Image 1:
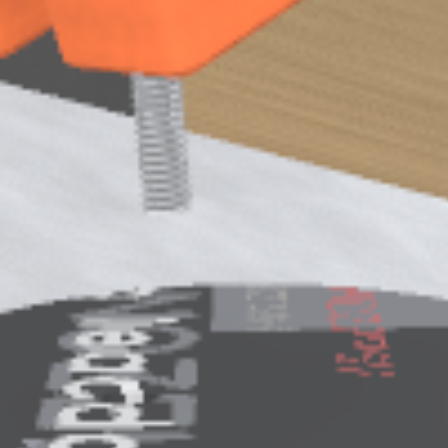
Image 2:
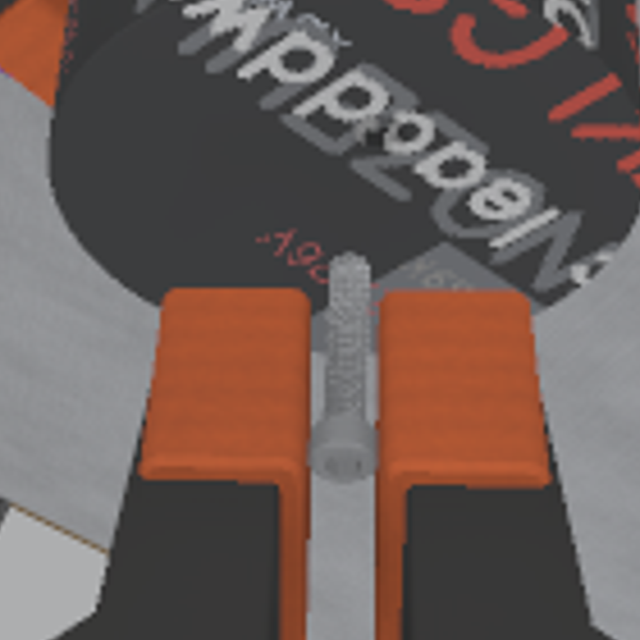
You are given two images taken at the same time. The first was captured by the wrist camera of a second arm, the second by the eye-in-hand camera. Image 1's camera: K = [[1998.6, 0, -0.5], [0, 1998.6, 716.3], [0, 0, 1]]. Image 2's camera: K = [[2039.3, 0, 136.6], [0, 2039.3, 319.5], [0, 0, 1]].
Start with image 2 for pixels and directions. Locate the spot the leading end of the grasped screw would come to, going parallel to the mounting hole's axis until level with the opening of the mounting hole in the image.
(354, 151)
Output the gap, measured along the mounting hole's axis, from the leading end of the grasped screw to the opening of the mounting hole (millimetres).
11.1 mm
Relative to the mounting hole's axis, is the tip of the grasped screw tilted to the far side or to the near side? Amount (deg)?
Far side, 6°
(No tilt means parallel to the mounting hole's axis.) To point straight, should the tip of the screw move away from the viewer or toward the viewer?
toward
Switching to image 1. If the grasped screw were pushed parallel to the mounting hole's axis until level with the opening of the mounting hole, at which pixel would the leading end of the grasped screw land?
(170, 392)
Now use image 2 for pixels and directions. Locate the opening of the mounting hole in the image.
(378, 135)
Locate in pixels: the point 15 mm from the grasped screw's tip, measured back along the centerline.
(344, 426)
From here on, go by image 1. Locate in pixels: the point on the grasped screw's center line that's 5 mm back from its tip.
(160, 123)
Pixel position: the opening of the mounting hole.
(127, 393)
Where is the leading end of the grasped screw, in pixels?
(167, 208)
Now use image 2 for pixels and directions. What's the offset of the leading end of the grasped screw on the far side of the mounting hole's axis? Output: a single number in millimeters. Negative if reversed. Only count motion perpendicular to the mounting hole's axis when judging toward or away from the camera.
2.0
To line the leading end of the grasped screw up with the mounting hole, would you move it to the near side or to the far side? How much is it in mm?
Near side, 2.0 mm
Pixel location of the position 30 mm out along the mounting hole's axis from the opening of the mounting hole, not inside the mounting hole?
(369, 473)
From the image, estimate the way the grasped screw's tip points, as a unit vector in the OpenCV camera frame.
[0.10, -0.74, 0.66]
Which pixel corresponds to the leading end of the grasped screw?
(350, 267)
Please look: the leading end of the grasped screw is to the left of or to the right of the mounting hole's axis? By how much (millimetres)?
Left, 1.8 mm
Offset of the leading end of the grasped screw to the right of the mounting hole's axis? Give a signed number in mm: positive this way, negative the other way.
-1.8
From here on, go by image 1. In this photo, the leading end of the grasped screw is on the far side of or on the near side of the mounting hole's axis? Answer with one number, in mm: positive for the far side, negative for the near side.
0.0
